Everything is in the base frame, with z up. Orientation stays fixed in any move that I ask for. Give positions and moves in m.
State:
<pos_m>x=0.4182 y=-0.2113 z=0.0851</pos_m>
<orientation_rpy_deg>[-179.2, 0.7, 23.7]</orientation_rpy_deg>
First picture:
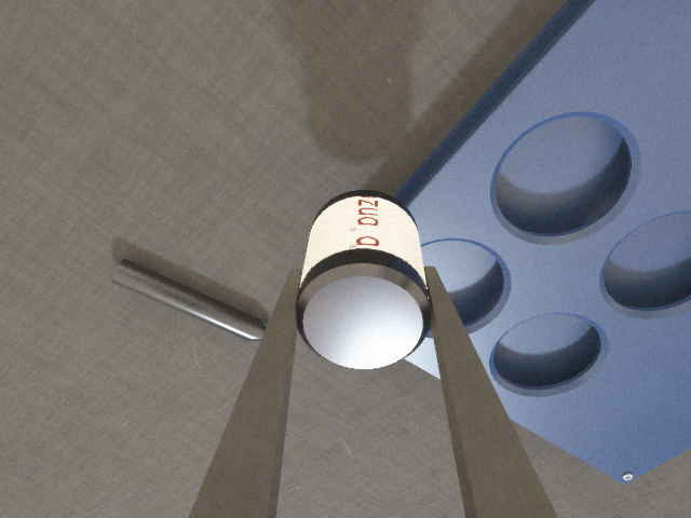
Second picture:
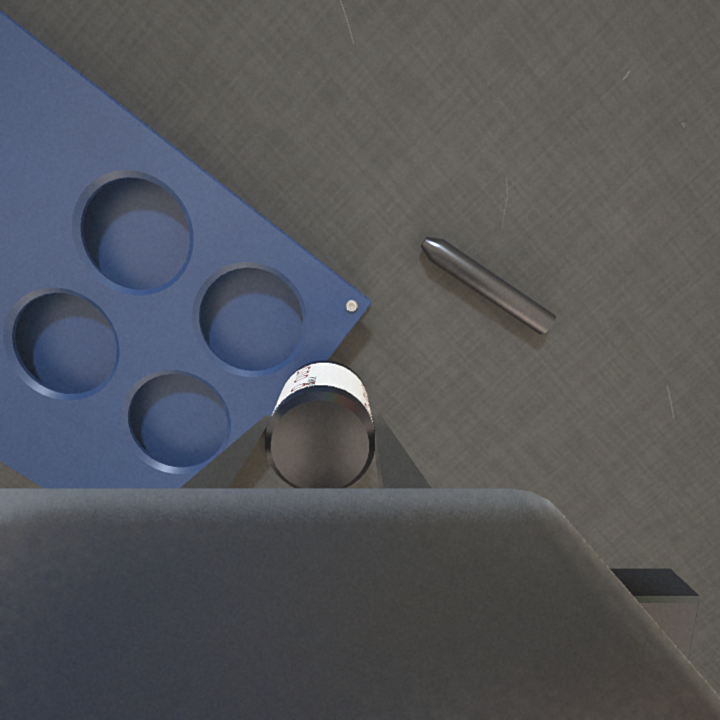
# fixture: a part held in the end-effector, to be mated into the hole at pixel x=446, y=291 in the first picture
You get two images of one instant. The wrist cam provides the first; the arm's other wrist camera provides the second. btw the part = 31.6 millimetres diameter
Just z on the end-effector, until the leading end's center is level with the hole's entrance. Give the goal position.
x=0.4182 y=-0.2113 z=0.0762
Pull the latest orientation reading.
[-179.2, 0.7, 23.7]
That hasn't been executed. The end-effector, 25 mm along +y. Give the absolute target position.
x=0.4182 y=-0.1863 z=0.0851
